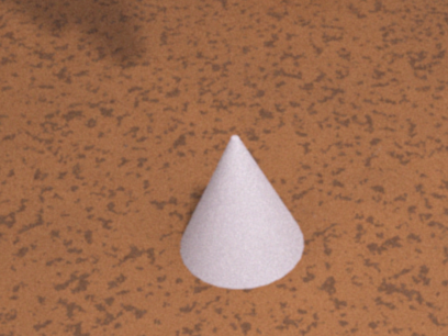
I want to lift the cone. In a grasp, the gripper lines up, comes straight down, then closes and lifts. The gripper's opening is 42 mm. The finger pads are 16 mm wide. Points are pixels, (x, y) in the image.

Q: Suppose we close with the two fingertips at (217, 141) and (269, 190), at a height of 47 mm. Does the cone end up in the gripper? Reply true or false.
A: true
